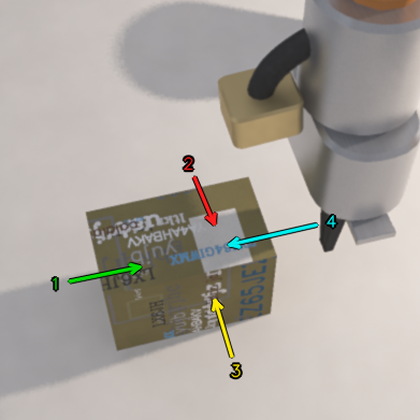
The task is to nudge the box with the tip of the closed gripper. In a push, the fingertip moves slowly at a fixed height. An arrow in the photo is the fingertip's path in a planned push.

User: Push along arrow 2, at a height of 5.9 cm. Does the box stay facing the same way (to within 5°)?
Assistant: No.
